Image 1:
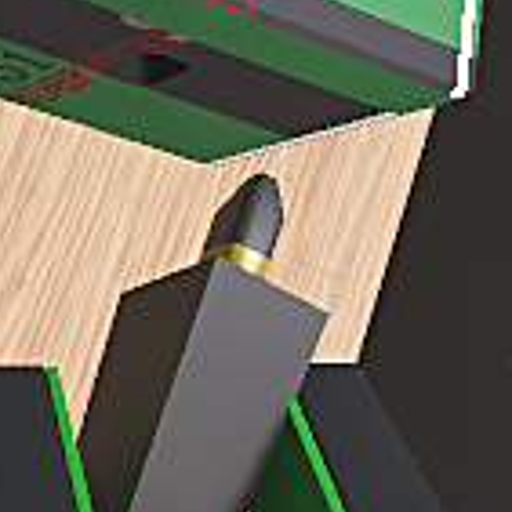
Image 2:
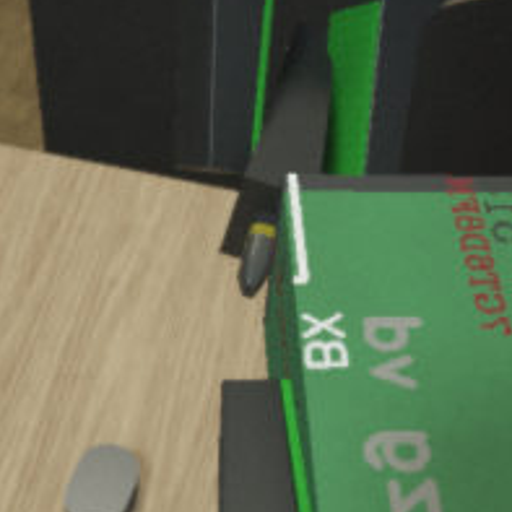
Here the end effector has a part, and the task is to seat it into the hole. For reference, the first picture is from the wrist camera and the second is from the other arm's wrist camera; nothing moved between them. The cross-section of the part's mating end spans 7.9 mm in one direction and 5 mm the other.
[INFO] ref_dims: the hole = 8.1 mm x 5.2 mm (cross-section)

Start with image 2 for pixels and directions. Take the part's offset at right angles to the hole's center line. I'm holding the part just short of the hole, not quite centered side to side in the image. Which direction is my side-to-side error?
Leftward.

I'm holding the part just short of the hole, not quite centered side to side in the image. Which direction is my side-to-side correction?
Rightward.

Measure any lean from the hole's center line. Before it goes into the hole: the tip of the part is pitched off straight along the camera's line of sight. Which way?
Toward the lens

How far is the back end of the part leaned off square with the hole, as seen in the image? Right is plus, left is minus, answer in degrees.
14°

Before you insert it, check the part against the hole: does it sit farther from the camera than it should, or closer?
Farther
